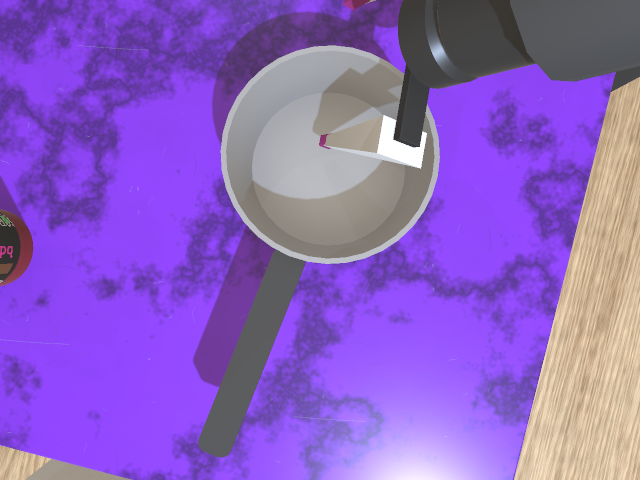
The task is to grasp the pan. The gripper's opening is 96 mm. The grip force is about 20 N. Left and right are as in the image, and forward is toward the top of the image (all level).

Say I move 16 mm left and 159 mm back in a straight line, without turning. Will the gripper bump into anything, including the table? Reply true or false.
true
